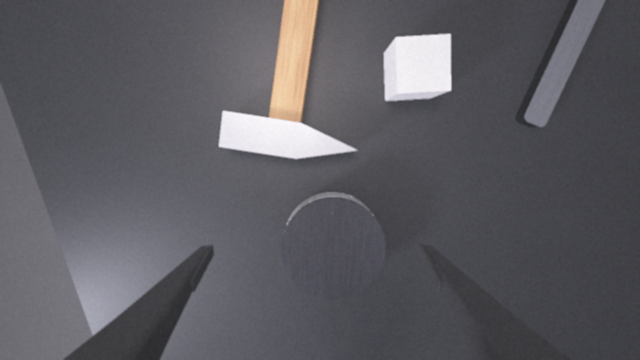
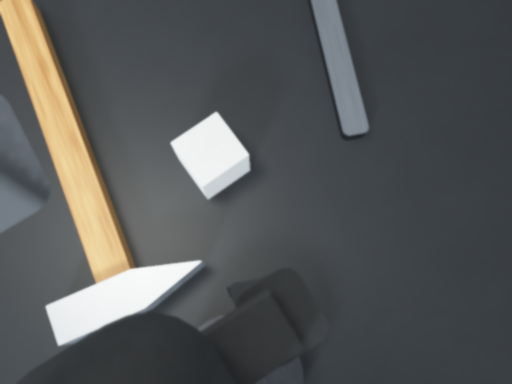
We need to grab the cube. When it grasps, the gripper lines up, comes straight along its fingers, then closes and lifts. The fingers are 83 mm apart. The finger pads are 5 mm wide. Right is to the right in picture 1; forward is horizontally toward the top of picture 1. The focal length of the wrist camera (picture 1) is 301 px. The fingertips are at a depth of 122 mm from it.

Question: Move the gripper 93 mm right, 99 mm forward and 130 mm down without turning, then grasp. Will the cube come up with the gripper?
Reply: Yes

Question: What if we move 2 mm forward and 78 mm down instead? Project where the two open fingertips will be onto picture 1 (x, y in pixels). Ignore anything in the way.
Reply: (253, 204) and (379, 204)

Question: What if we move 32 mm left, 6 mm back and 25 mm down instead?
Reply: (165, 243) and (336, 242)
